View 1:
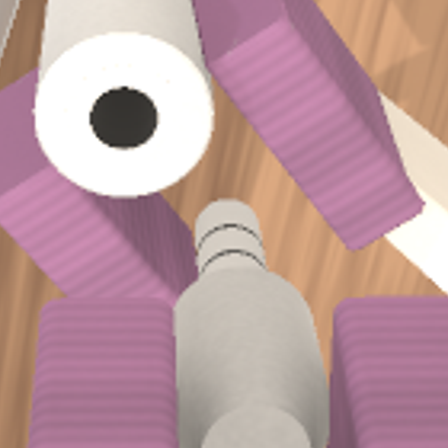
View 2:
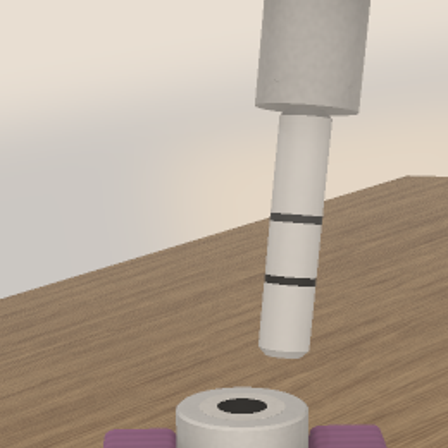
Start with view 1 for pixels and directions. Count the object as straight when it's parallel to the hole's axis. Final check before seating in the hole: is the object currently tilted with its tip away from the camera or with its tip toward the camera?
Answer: It is tilted with its tip 10° away from the camera.

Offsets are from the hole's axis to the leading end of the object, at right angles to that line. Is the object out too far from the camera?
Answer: Yes

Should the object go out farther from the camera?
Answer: No

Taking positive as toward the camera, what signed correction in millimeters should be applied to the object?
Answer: +7.3 mm

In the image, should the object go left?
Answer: Yes

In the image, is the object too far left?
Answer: No

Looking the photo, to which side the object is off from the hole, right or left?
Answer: Right
